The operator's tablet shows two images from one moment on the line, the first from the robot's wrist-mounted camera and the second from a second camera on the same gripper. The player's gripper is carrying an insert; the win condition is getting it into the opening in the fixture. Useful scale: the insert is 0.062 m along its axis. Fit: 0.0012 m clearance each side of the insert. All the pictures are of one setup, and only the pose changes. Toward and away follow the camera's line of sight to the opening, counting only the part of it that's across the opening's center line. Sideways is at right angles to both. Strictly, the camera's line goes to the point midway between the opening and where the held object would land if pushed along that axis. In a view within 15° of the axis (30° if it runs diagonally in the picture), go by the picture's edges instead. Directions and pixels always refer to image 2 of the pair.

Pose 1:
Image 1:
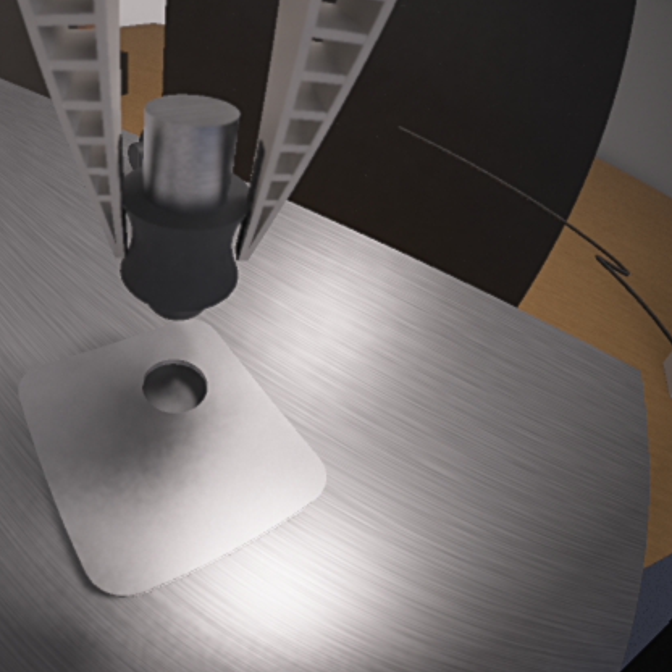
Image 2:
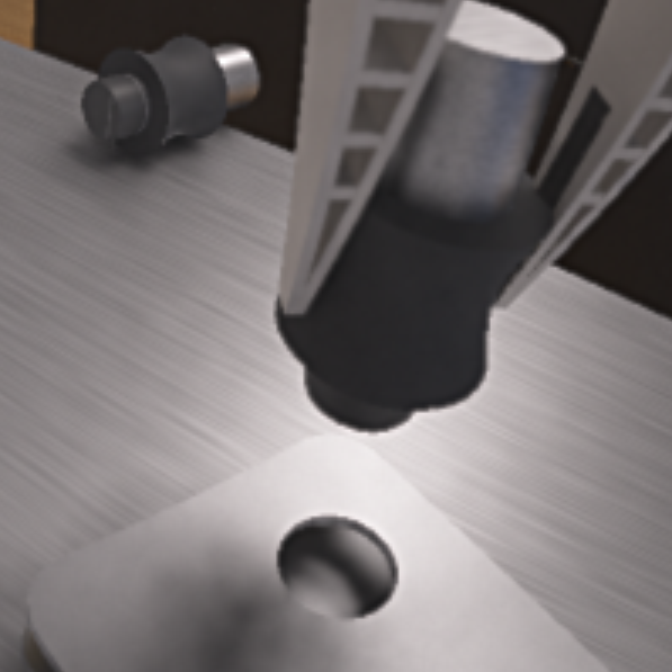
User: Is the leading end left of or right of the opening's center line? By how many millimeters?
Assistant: 9.5 mm left

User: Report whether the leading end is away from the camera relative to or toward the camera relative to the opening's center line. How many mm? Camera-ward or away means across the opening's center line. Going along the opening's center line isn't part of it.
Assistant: 12.1 mm away
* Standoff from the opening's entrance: 26.5 mm

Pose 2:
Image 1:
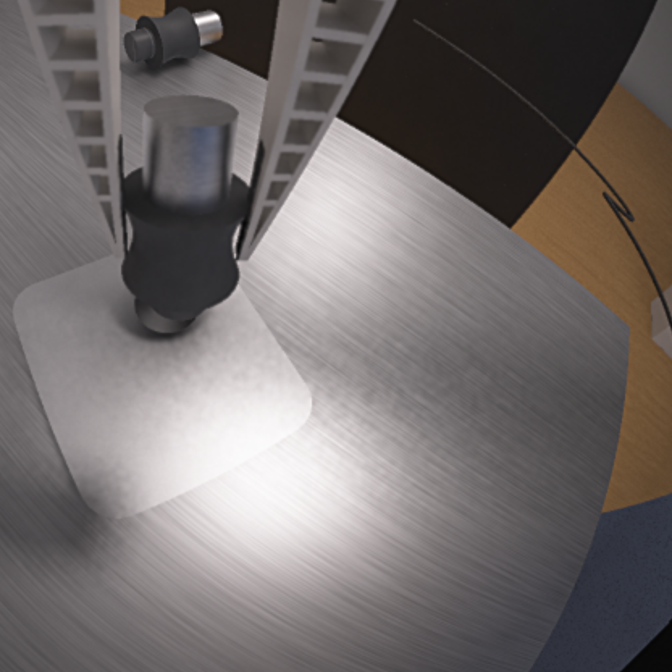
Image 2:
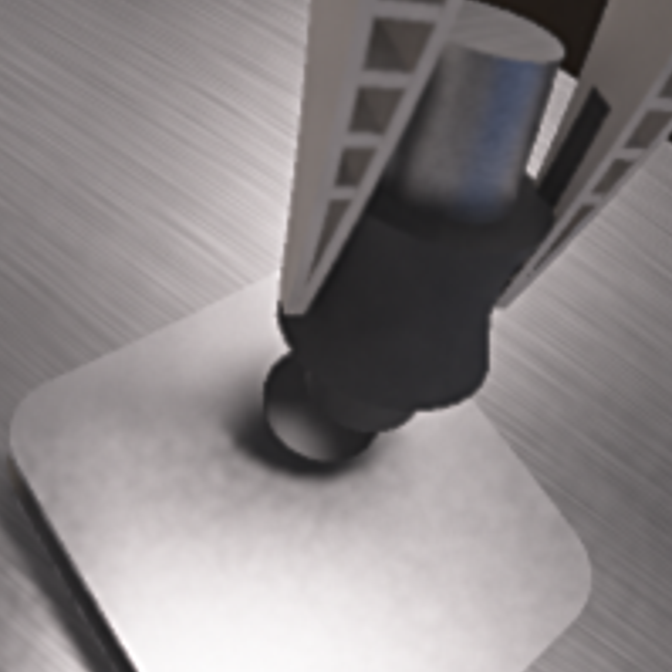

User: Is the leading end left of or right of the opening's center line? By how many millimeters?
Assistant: 3.9 mm right
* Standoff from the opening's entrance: 7.4 mm
